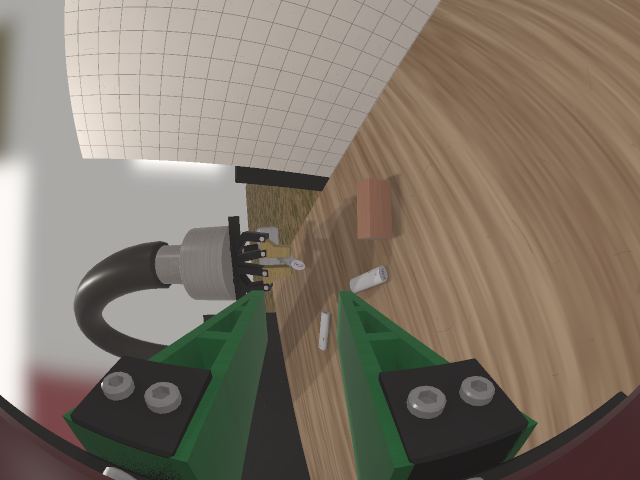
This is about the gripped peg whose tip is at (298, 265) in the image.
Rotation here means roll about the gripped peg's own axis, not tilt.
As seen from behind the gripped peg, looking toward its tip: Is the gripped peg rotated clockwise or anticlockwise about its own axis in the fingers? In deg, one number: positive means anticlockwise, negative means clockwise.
24
